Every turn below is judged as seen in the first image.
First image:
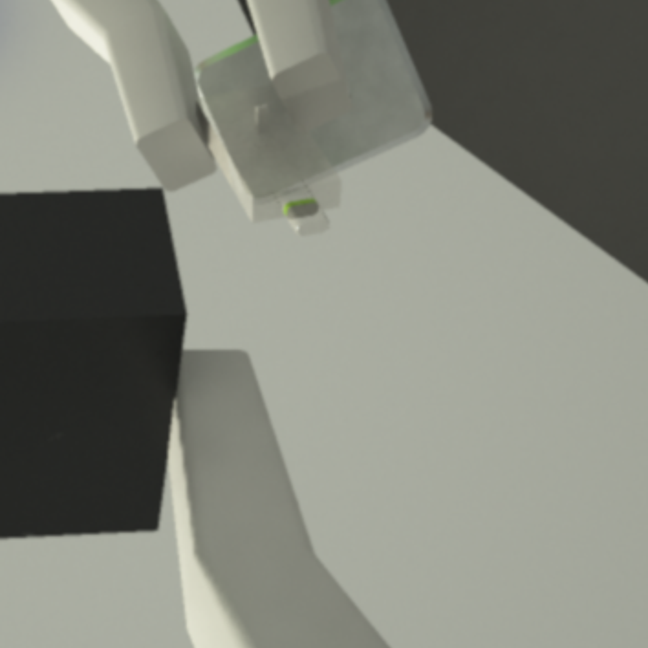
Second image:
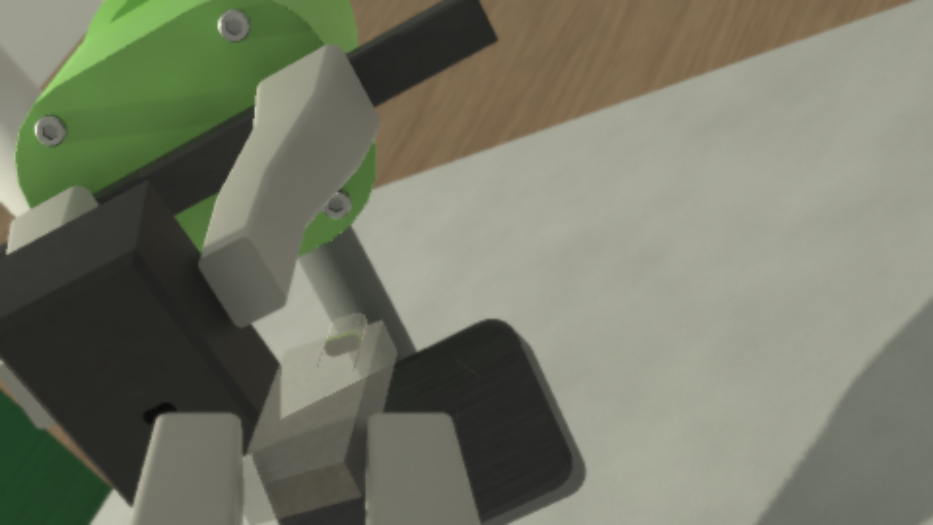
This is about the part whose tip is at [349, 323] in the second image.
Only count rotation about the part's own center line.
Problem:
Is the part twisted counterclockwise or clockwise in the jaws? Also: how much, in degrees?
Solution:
25 deg clockwise
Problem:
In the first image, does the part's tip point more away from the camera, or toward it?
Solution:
Toward
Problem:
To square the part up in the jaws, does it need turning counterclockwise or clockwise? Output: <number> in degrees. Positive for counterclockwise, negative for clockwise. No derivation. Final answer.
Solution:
+25
